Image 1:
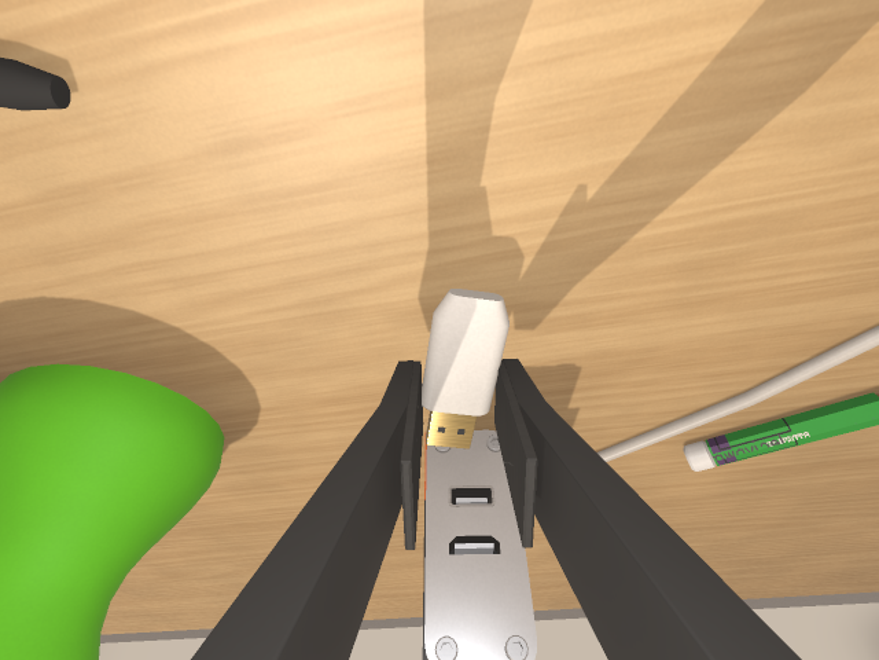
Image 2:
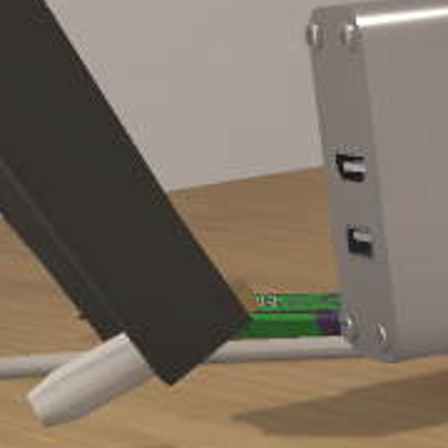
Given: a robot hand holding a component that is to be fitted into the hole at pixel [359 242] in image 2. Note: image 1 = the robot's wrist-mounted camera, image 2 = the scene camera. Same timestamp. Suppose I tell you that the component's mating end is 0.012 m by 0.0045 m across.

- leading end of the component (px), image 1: (447, 442)
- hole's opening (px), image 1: (471, 496)
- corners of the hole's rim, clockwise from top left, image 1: (451, 488), (491, 487), (492, 503), (451, 504)
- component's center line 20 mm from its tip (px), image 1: (459, 380)
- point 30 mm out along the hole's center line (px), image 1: (475, 448)
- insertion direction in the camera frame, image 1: [0.02, 0.68, 0.74]
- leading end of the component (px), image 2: (250, 291)
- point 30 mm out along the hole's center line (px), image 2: (207, 266)
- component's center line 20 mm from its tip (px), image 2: (153, 346)
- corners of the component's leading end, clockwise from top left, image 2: (239, 276), (250, 286), (262, 307), (250, 297)
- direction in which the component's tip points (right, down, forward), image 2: [0.84, -0.50, 0.21]
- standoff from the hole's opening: 24.8 mm
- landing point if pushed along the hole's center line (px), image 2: (376, 271)
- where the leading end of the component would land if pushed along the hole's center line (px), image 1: (447, 481)
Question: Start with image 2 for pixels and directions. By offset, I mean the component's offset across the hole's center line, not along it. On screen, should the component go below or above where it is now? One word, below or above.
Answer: above
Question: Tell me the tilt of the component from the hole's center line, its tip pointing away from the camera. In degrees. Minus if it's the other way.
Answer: -13
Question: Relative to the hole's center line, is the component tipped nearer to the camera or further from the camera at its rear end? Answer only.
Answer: further
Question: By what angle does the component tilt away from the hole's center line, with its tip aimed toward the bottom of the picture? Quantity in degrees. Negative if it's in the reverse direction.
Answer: -20
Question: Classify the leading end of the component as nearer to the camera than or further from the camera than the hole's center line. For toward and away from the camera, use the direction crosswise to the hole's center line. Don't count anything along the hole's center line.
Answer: nearer
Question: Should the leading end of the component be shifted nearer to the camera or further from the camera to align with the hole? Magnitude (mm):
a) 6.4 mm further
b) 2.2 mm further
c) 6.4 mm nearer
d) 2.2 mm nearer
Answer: a
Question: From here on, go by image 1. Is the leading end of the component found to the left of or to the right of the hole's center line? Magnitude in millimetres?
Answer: 7.5 mm left
